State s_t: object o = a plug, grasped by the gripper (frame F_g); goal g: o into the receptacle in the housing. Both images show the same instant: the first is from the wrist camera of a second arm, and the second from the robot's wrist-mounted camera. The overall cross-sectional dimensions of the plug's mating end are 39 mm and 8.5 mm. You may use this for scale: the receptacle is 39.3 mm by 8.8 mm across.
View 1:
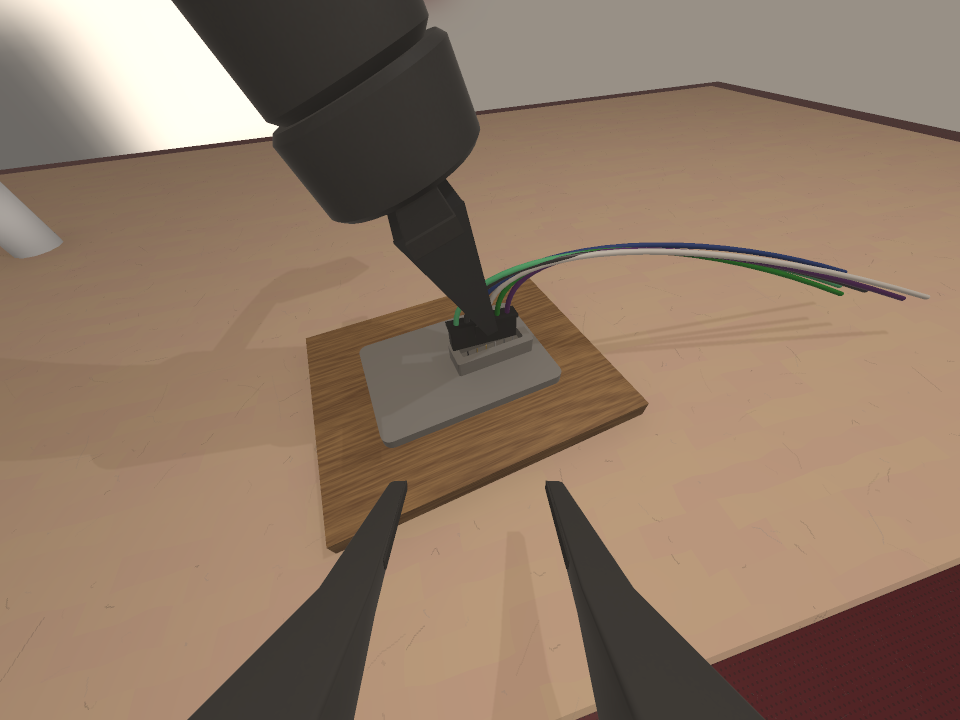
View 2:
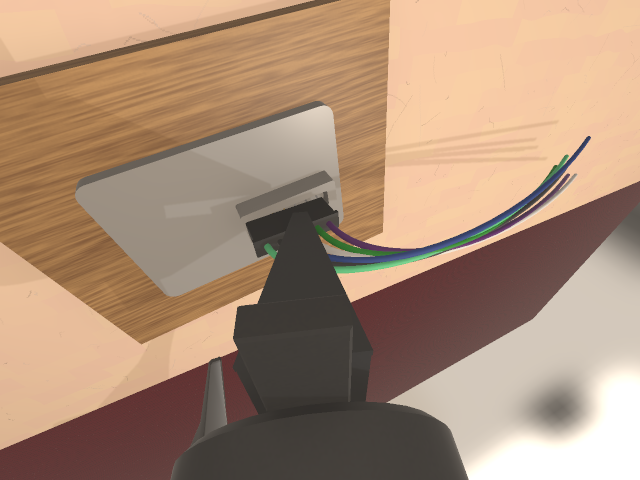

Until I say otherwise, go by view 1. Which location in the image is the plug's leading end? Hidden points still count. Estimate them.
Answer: (483, 338)
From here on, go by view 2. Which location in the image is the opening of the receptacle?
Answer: (292, 212)
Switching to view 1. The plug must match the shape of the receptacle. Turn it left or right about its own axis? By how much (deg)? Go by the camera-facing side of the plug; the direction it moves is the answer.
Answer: right, 5°
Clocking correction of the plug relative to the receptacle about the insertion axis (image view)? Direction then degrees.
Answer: CCW 5 deg
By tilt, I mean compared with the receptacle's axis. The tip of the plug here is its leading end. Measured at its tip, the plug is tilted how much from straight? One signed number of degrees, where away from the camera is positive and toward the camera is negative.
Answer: -3°
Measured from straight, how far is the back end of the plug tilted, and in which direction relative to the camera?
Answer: 3°, away from the camera
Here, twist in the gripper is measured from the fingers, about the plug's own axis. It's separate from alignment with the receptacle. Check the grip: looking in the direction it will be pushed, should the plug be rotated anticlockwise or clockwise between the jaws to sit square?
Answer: It should be rotated clockwise between the jaws.
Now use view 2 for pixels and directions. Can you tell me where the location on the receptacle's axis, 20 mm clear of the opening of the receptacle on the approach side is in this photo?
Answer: (309, 237)
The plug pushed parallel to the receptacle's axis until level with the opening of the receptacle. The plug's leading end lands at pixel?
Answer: (284, 212)
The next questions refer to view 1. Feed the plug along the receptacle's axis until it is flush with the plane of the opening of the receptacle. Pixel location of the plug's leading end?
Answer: (483, 342)
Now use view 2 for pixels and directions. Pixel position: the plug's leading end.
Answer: (286, 215)
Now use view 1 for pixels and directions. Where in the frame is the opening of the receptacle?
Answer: (490, 341)
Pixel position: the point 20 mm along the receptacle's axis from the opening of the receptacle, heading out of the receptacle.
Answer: (490, 316)
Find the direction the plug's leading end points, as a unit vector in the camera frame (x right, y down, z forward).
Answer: [0.05, 0.71, 0.70]
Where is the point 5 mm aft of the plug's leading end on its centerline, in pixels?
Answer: (482, 332)
